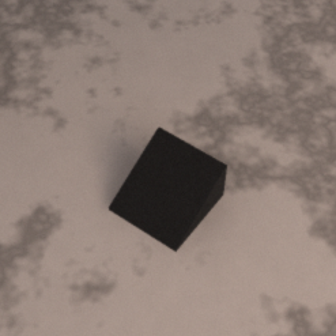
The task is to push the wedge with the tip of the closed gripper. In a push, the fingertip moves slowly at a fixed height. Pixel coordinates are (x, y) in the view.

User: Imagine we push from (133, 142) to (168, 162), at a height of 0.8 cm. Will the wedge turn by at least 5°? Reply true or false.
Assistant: true
